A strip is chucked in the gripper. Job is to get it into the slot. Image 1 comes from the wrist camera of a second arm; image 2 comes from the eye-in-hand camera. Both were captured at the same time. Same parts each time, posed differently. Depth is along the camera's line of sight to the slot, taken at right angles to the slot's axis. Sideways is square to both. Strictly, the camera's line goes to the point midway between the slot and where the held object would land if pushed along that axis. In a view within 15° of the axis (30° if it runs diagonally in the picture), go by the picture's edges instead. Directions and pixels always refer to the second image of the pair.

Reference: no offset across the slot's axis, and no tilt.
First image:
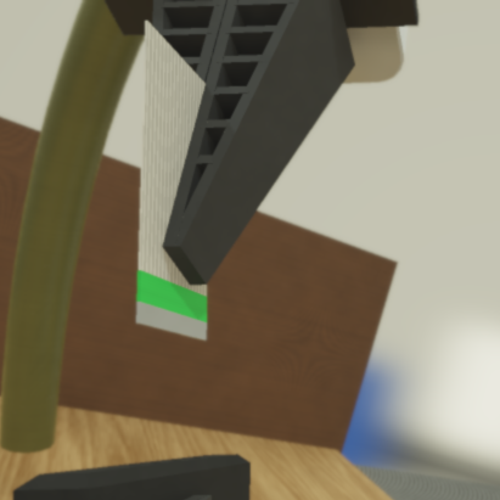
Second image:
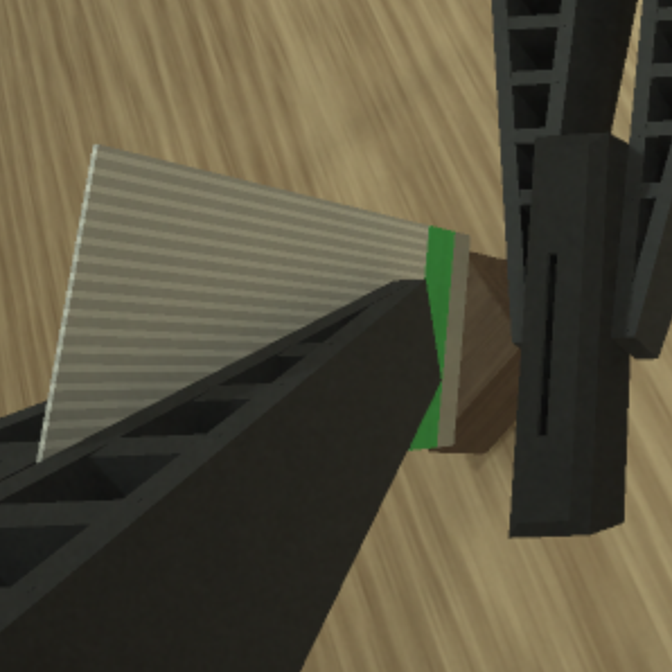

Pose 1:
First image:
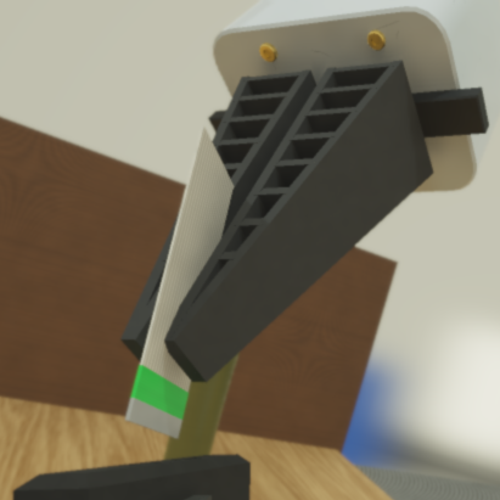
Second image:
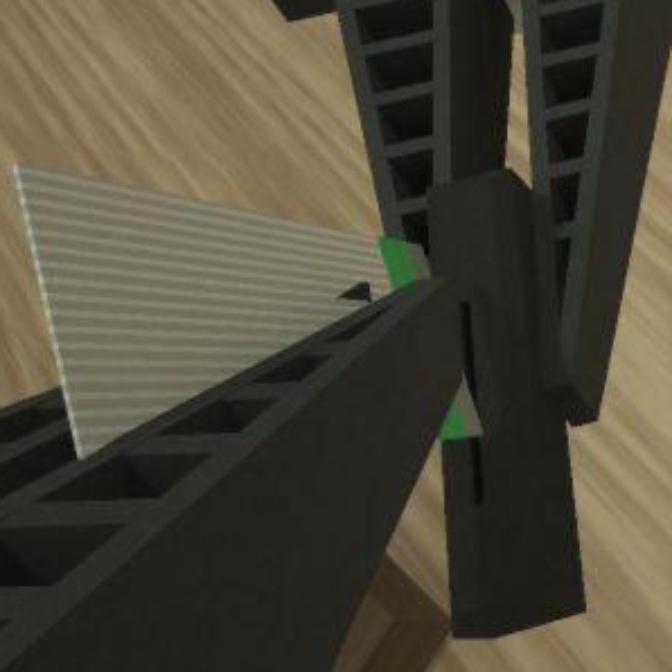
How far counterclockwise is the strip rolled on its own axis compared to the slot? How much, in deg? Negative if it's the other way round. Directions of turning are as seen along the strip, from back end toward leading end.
10.1
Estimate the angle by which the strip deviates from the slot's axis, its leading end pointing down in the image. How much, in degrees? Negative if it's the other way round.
-12.0
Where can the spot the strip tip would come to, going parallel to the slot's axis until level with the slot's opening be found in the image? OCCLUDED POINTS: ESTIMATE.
(468, 349)

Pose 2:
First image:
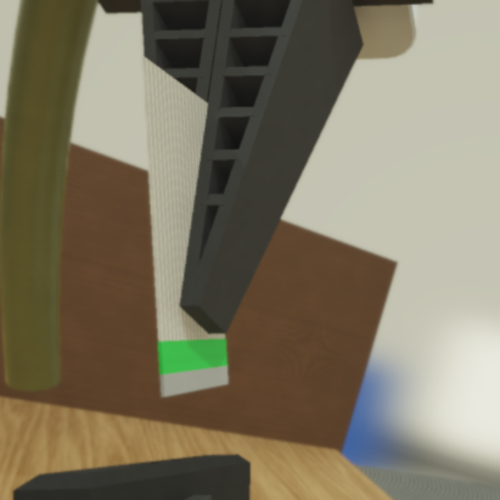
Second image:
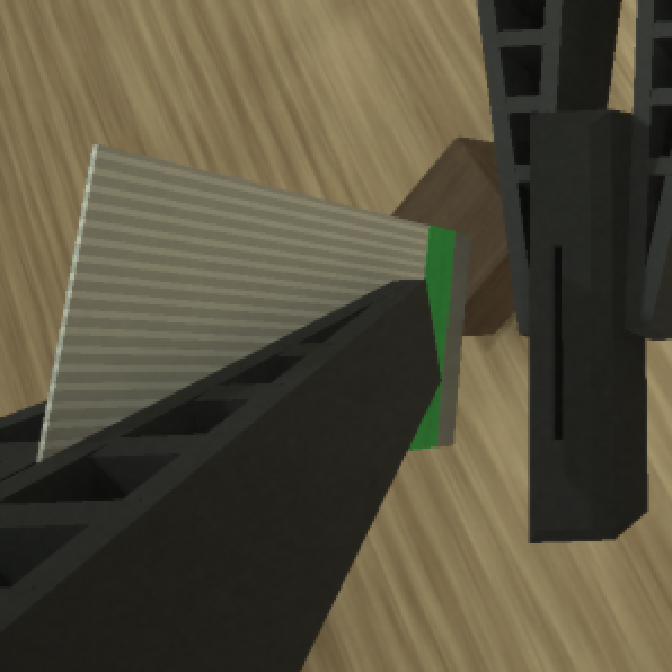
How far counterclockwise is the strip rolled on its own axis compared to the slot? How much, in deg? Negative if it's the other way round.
0.0
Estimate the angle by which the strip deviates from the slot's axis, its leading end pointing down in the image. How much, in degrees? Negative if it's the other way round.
8.5
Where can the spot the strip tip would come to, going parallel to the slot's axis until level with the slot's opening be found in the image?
(510, 324)

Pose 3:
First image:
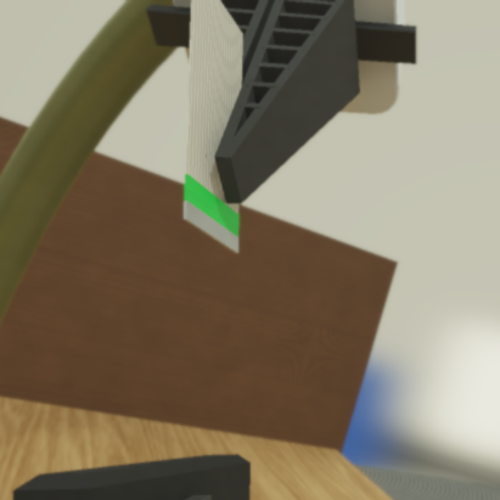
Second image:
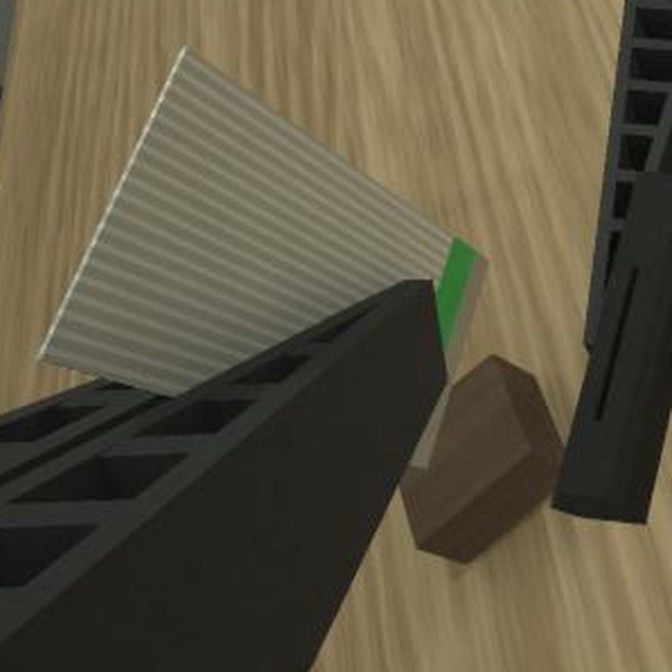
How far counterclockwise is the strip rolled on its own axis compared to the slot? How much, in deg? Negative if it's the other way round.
0.0
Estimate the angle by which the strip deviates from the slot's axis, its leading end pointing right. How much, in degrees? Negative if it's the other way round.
0.1
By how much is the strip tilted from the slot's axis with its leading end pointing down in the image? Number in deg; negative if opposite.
-1.3
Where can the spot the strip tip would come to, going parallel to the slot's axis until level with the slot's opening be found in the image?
(592, 434)
